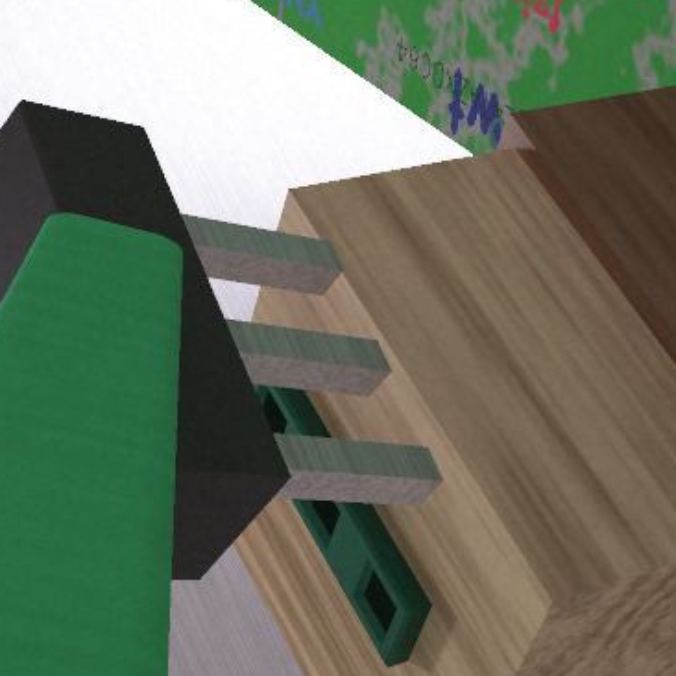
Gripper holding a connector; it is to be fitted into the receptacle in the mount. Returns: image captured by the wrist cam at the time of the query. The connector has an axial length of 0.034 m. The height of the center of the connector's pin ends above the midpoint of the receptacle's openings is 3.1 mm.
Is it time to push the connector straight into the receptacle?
No. Swing the connector's rear end 15 degrees down in the image and 16 degrees away from the camera, pivoting on its leading end. Turn it 4 degrees counterclockwise, as seen from its rear end. Shift the connector 11.3 mm down in the image and 24.4 mm away from the camera. Then guide it straight in.
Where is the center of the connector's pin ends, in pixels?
[373, 368]
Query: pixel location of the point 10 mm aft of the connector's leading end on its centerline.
[285, 357]
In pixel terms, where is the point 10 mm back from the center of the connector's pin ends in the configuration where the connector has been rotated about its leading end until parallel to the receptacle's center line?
[272, 393]
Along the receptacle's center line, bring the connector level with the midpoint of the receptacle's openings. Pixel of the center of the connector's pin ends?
[403, 361]
